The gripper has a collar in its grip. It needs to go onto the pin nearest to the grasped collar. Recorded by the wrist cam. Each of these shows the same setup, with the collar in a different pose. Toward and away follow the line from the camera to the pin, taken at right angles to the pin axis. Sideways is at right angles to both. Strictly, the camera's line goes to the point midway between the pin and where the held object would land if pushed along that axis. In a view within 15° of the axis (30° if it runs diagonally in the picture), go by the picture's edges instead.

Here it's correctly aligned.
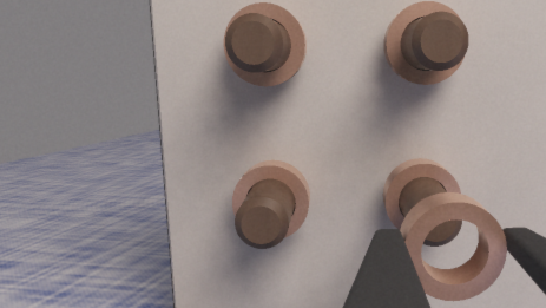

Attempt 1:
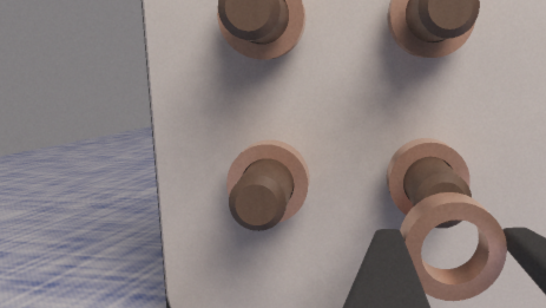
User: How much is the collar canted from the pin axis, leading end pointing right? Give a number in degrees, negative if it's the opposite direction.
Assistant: 0
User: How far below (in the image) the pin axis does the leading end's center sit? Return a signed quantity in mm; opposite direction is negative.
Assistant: 8

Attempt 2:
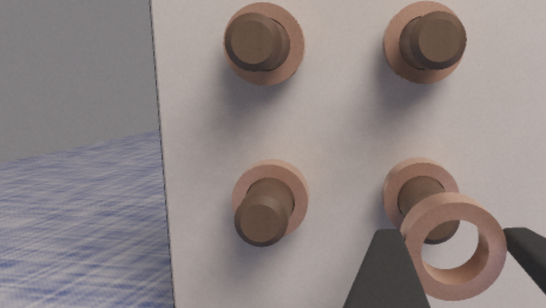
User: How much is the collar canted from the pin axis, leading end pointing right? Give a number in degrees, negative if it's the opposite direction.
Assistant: 0
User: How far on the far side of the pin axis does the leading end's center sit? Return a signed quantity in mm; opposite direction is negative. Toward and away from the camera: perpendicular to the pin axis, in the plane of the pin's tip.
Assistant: 0

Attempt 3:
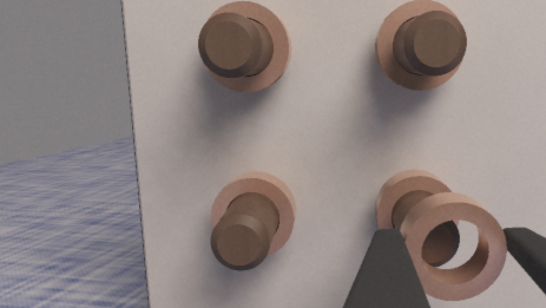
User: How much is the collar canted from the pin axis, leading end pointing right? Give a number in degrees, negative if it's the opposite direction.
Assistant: 0

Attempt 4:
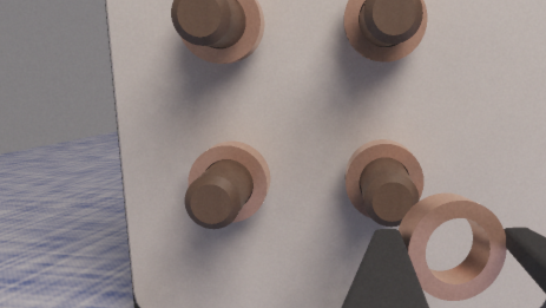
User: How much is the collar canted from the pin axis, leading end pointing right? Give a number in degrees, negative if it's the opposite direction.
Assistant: -10
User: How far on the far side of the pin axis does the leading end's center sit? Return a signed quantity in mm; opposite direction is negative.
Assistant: 11

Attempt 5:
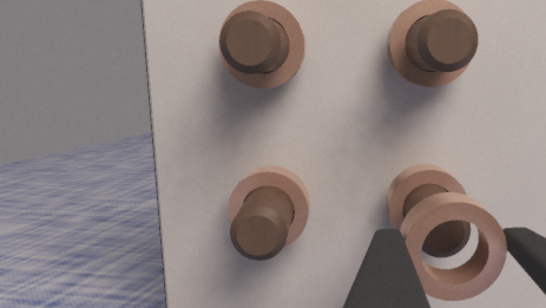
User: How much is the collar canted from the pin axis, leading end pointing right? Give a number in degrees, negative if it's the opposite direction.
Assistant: 0
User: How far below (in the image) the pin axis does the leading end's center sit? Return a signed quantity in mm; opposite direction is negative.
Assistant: 0

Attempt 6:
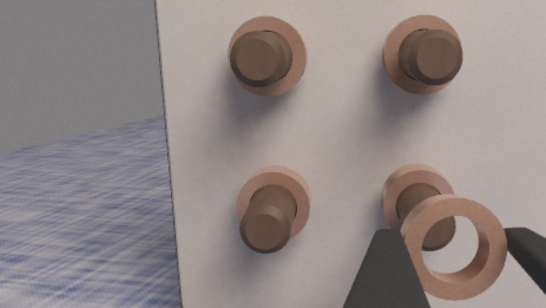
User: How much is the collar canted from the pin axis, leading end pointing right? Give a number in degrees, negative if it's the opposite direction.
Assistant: -5
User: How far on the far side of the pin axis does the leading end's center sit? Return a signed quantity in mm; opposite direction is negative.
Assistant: -4

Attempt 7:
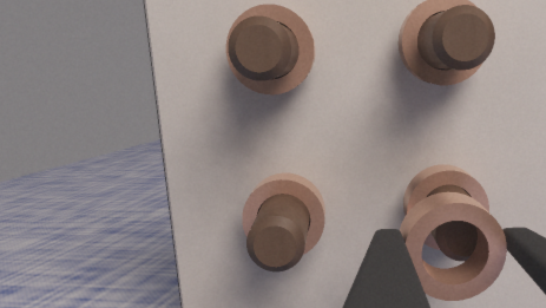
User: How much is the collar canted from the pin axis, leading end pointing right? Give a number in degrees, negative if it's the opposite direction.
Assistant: -1
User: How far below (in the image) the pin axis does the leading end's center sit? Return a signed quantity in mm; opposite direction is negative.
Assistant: 0
